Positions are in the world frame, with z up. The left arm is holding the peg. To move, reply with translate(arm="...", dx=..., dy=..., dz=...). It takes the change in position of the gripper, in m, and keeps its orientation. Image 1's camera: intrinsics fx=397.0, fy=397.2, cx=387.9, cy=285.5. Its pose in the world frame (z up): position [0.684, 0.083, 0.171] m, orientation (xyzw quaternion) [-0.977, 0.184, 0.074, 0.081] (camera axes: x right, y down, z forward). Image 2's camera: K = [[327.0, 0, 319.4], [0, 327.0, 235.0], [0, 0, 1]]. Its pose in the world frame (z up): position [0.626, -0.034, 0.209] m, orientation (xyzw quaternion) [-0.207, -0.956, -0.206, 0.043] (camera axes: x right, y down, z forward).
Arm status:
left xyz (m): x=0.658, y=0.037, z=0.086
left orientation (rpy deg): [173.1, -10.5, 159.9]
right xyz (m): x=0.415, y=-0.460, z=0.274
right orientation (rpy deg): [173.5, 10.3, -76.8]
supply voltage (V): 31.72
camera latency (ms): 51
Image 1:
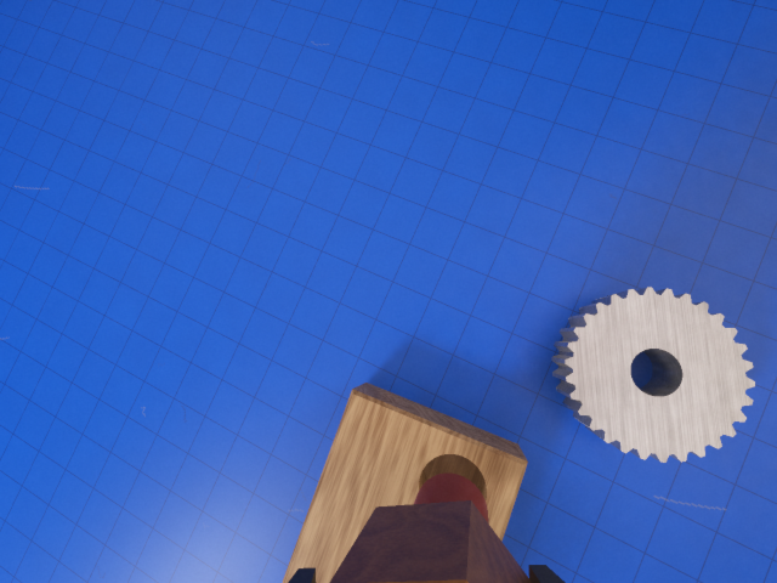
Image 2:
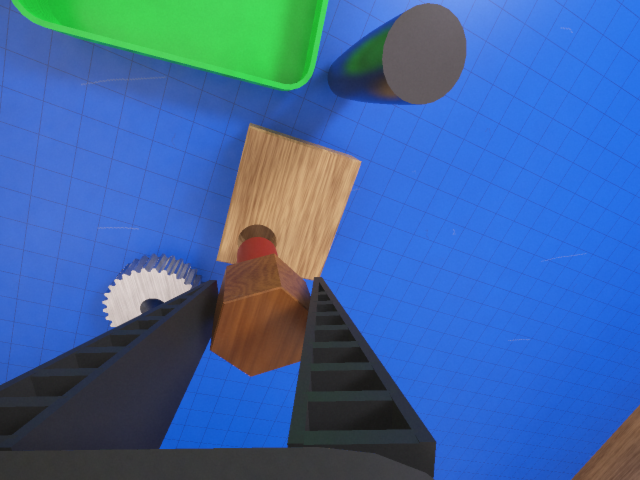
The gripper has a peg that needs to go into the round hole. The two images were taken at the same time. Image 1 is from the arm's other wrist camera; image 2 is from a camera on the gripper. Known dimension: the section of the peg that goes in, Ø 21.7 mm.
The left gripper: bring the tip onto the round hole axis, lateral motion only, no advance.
translate(arm="left", dx=0.000, dy=0.000, dz=0.000)
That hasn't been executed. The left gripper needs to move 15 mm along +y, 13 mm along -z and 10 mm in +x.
translate(arm="left", dx=0.010, dy=0.015, dz=-0.013)
